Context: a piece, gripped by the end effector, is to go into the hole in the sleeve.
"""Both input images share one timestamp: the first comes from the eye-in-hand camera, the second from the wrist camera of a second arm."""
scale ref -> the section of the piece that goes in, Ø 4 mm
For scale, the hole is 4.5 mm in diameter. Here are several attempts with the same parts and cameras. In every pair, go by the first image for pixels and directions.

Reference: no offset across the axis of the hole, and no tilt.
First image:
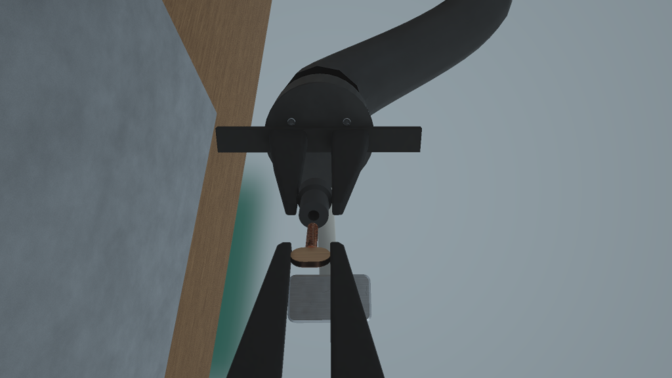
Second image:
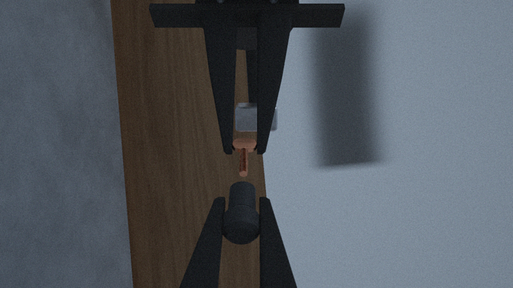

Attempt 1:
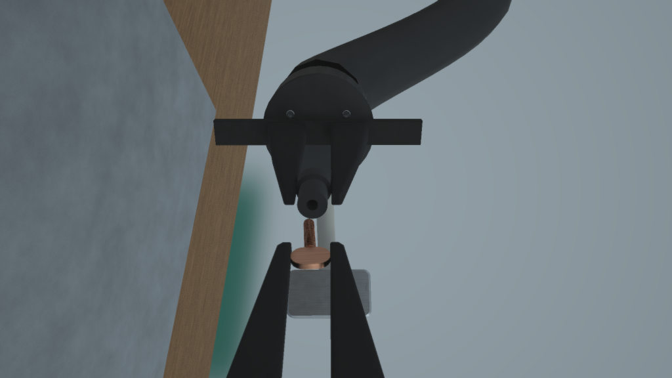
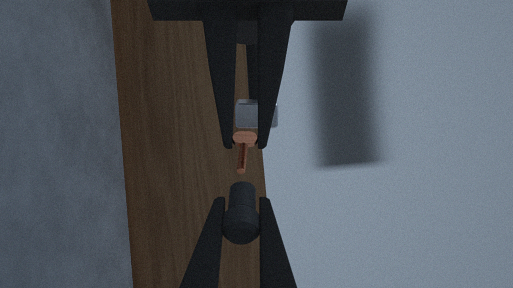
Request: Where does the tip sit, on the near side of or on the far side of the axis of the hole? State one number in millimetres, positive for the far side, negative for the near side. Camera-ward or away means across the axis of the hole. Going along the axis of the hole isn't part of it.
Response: 3.4
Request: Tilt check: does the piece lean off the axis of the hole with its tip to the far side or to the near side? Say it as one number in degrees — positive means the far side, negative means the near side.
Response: -5.6
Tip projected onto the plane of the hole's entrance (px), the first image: (309, 213)
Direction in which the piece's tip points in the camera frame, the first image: [-0.08, -0.47, 0.88]
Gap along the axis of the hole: 8.4 mm
